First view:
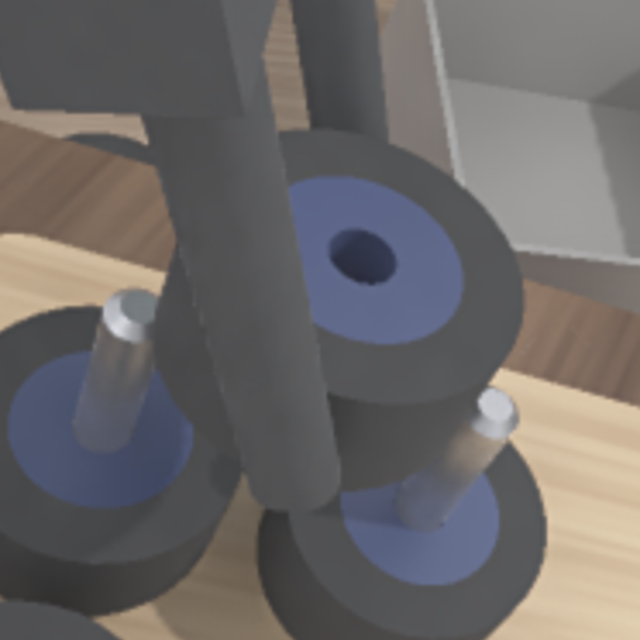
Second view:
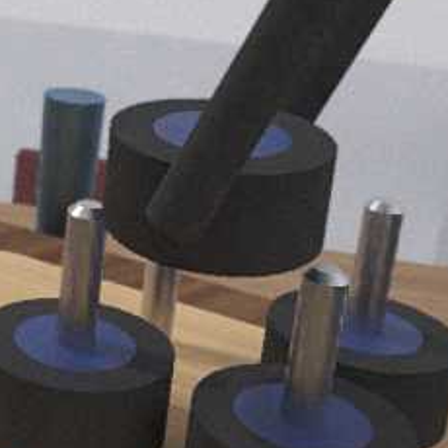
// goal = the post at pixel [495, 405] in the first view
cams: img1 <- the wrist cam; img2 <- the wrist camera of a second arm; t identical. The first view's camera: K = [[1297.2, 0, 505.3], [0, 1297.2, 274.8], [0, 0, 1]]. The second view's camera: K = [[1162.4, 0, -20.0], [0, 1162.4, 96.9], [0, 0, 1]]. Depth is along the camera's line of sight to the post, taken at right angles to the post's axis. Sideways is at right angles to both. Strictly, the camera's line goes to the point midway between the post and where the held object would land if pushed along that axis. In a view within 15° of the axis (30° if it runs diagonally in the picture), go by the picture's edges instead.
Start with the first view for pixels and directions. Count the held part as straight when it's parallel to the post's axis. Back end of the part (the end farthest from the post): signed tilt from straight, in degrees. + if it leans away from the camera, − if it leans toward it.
3°
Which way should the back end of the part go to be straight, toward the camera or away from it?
Toward the camera, by 3°.
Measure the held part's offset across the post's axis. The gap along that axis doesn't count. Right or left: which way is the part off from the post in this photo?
It's off to the left.
